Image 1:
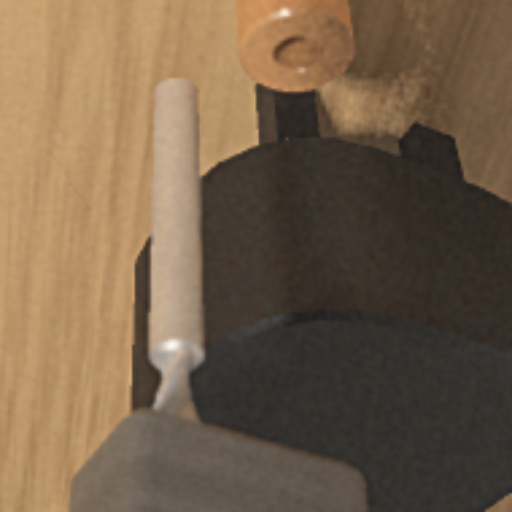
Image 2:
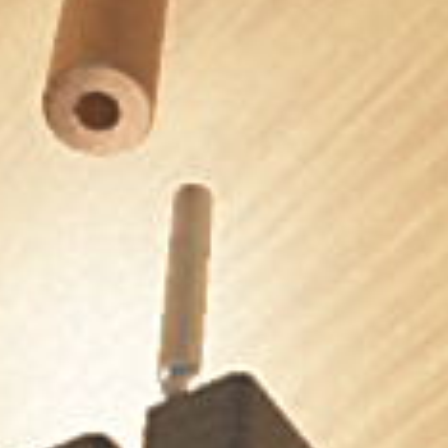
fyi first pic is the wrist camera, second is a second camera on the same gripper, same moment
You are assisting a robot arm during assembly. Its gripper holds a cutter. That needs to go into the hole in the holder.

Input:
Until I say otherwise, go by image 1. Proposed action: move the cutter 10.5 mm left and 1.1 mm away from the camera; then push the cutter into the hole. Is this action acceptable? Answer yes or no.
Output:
No. That move goes the wrong way. Shift the cutter 10.5 mm right and 1.1 mm away from the camera. Then push it straight in.
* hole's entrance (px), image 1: (297, 54)
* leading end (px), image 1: (176, 90)
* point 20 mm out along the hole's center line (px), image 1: (320, 248)
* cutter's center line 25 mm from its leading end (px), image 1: (176, 368)
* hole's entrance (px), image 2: (97, 111)
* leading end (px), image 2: (193, 197)
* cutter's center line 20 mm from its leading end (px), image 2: (181, 341)
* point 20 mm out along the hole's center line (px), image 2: (75, 248)
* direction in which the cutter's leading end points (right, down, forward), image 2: [0.00, -0.70, 0.71]
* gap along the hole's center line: 4.5 mm
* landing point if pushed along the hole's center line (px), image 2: (196, 168)
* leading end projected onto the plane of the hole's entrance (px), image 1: (176, 51)
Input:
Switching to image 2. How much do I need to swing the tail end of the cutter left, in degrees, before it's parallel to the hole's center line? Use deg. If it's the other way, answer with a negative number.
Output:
0
